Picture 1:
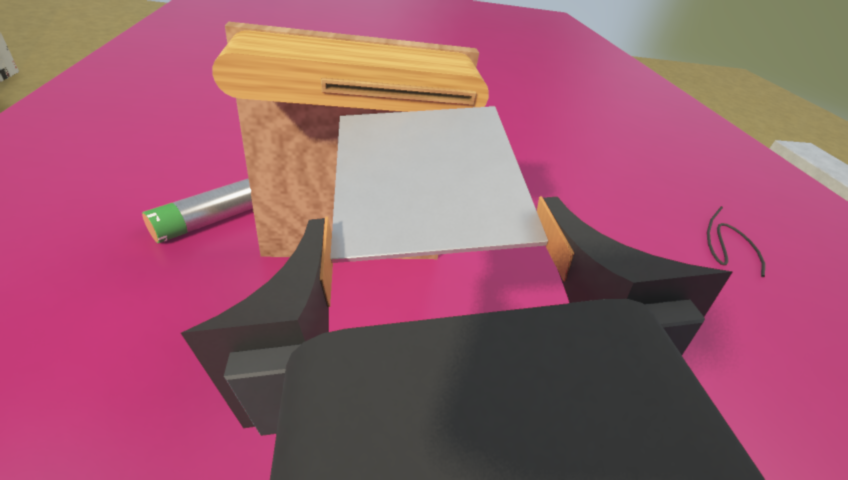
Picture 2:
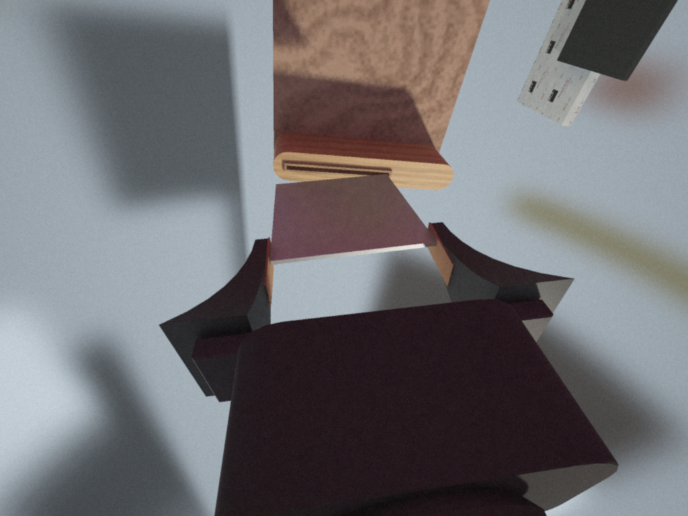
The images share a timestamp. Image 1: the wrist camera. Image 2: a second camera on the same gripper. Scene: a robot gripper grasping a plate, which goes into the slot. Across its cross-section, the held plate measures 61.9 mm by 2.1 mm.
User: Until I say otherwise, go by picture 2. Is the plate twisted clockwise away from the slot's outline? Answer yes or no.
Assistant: No
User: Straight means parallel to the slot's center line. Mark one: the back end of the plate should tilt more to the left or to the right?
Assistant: left
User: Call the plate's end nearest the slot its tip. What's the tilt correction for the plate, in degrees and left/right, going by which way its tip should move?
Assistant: 3° right
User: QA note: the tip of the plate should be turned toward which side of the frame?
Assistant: Right
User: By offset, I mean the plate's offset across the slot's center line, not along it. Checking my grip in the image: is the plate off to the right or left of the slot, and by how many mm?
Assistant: Left, 5.2 mm
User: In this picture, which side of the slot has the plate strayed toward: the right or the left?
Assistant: It has strayed toward the left.
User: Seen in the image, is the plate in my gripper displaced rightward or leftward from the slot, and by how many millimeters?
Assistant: Leftward, 5.2 mm
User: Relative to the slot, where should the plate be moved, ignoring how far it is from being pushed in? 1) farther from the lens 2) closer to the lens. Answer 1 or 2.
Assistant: 1
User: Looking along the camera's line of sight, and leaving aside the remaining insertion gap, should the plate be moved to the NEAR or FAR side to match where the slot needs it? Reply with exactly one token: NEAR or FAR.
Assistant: FAR
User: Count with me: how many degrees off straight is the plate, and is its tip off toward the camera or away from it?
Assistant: 6 degrees, away from the camera.
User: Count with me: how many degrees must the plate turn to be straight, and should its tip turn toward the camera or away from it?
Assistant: 6 degrees, toward the camera.
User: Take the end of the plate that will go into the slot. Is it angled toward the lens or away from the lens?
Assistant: Away from the lens
